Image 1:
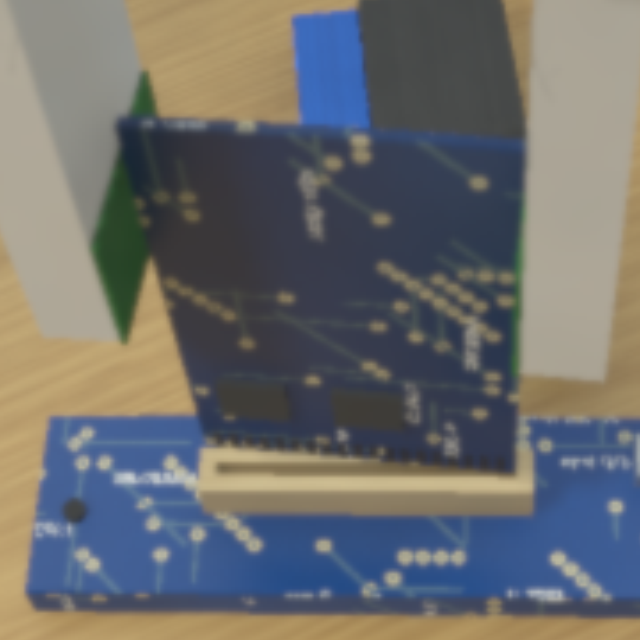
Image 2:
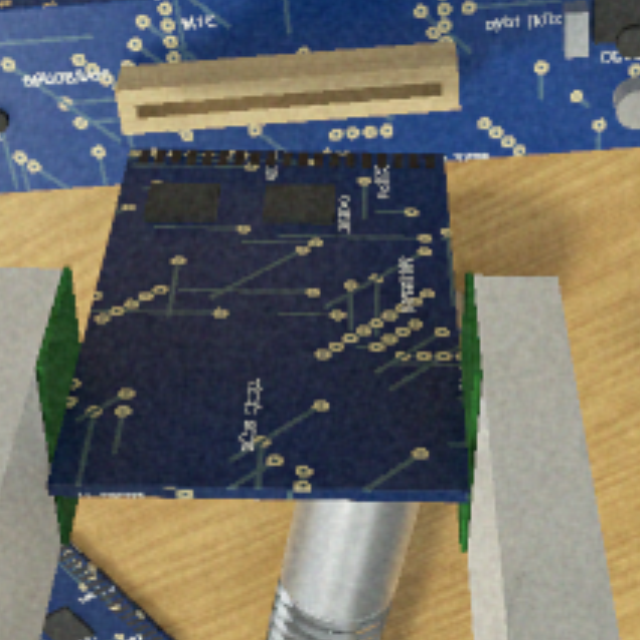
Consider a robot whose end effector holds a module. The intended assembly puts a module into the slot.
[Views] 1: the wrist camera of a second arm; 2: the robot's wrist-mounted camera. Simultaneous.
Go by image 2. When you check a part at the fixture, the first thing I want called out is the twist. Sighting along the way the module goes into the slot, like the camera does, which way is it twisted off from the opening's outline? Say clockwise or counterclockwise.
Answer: clockwise
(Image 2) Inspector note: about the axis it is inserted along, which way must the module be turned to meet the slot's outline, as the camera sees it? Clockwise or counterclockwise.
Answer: counterclockwise
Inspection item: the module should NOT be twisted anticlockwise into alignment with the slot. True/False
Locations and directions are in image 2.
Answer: False
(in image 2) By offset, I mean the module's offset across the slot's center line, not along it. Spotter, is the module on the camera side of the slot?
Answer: No
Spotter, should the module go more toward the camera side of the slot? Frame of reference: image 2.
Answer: Yes
